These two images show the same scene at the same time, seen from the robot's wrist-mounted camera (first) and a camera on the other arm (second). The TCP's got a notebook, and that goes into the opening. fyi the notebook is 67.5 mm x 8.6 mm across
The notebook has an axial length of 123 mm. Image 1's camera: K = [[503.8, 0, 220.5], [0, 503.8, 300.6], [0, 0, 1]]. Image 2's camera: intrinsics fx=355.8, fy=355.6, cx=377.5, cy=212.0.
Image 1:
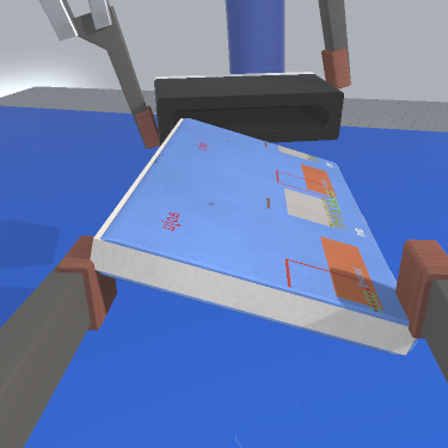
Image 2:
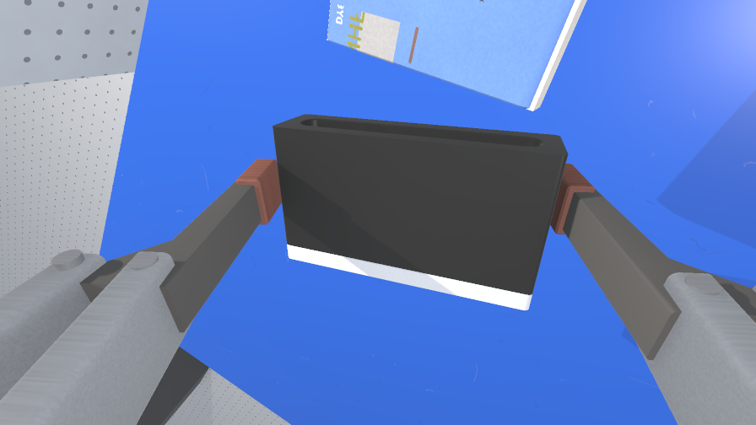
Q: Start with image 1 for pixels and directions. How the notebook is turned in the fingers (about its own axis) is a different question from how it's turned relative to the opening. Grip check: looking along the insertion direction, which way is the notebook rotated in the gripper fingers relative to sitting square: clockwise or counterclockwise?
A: Clockwise
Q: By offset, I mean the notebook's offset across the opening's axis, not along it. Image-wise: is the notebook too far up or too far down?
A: Too far down
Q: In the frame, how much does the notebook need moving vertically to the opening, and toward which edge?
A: 8.1 mm, toward the top edge
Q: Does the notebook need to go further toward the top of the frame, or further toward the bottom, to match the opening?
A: Further toward the top
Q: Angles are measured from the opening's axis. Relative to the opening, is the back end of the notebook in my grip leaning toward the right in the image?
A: No
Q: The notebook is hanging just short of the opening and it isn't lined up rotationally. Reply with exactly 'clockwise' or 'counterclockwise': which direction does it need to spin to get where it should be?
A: counterclockwise
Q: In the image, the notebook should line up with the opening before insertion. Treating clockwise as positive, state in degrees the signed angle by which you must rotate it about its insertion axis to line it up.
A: -16°
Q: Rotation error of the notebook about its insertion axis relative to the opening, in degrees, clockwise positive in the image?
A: +16
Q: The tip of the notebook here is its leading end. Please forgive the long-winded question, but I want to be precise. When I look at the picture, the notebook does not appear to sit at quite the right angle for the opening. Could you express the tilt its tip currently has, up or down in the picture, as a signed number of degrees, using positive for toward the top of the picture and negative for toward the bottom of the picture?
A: -4°
